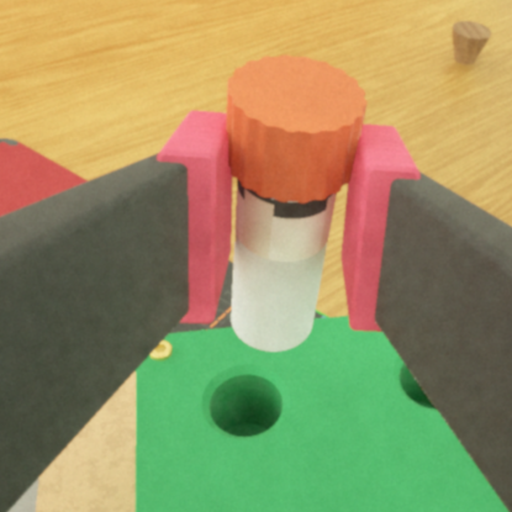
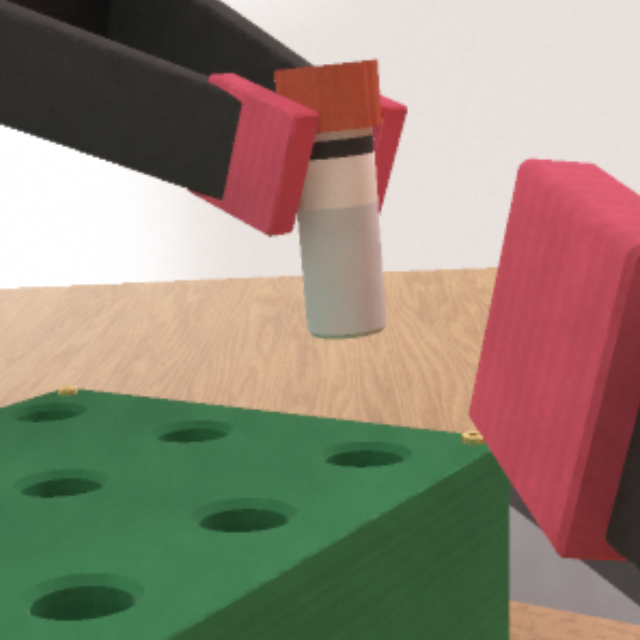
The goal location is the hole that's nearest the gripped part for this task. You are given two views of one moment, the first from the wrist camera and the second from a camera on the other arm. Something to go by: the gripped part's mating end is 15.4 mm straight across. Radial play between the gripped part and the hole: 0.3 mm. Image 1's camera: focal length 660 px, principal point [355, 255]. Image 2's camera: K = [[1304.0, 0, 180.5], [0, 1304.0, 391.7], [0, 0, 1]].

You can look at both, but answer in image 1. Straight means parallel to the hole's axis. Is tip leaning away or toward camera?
away

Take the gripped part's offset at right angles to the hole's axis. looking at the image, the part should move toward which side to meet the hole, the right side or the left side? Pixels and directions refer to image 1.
the left side

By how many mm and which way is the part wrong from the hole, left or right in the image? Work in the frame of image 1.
4.8 mm right

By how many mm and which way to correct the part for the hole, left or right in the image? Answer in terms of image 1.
4.8 mm left

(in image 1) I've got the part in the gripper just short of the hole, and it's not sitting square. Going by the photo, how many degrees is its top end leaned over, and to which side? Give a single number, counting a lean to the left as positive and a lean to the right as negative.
-3°
